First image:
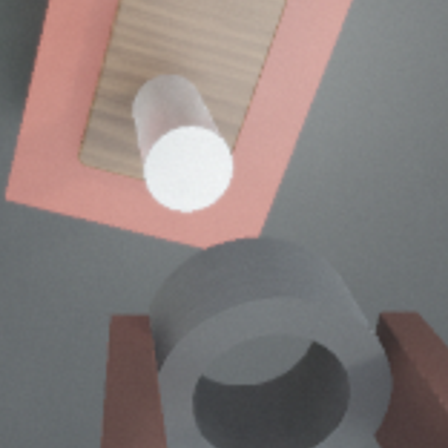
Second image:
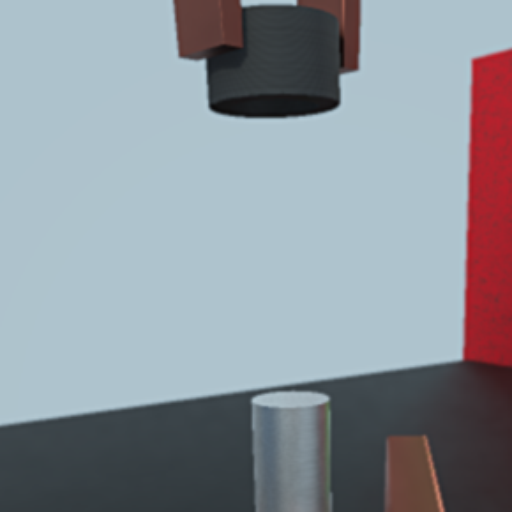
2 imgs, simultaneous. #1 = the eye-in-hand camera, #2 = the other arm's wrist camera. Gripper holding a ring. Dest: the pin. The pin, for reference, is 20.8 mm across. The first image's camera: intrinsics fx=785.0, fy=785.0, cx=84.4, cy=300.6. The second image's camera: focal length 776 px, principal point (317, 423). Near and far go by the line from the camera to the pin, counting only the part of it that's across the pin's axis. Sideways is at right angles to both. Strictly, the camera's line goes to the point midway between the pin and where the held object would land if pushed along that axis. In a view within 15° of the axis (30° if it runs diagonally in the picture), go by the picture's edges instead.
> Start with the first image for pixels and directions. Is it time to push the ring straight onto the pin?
No. Shift the ring 2.3 mm nearer to the camera. Then push it straight on.
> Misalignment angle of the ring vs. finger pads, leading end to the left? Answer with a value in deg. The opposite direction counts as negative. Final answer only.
0
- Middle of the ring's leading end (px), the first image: (247, 329)
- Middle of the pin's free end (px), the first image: (188, 169)
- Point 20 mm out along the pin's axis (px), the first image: (198, 199)
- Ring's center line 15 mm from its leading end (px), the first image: (265, 385)
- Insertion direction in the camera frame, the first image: [0.01, -0.47, 0.88]
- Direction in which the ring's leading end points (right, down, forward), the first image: [0.01, -0.49, 0.87]
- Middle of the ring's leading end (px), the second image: (274, 107)
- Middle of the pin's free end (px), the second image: (290, 399)
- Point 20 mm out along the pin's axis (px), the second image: (289, 324)
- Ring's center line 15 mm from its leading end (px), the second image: (271, 41)
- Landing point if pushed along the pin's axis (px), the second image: (282, 398)
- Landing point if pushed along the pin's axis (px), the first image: (193, 177)
